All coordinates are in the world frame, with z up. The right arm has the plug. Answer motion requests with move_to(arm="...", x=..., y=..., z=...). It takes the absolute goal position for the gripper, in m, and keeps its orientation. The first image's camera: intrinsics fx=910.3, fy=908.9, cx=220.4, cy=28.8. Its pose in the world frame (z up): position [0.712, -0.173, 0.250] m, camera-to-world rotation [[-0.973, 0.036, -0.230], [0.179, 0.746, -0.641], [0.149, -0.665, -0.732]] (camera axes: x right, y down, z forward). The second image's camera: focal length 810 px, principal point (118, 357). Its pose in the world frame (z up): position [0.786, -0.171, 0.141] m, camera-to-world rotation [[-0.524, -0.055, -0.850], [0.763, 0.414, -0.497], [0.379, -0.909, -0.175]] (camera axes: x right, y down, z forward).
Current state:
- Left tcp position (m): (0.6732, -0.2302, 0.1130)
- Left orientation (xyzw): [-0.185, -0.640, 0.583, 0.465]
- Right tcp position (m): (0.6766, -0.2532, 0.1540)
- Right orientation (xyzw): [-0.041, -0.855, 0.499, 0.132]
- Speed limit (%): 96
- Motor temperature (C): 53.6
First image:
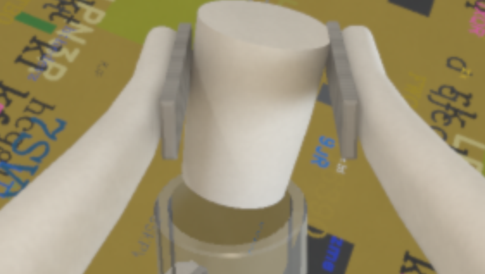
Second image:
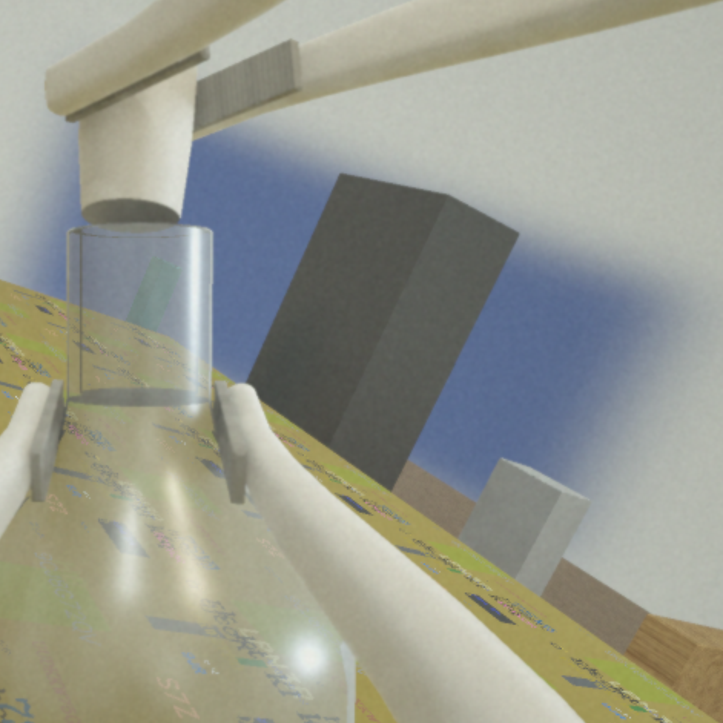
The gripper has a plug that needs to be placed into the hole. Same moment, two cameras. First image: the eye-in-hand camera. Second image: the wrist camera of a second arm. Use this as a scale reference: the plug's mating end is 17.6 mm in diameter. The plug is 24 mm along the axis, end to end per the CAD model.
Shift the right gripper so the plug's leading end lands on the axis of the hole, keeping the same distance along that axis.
move_to(arm="right", x=0.6777, y=-0.2511, z=0.1548)
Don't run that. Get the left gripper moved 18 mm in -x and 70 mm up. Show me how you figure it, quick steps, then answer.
Now at (0.6732, -0.2302, 0.1130)
Move by (-0.0180, 0.0000, 0.0700)
x: 0.6732 - 0.0180 = 0.6552
y: -0.2302 + 0.0000 = -0.2302
z: 0.1130 + 0.0700 = 0.1830
So: move_to(arm="left", x=0.6552, y=-0.2302, z=0.1830)
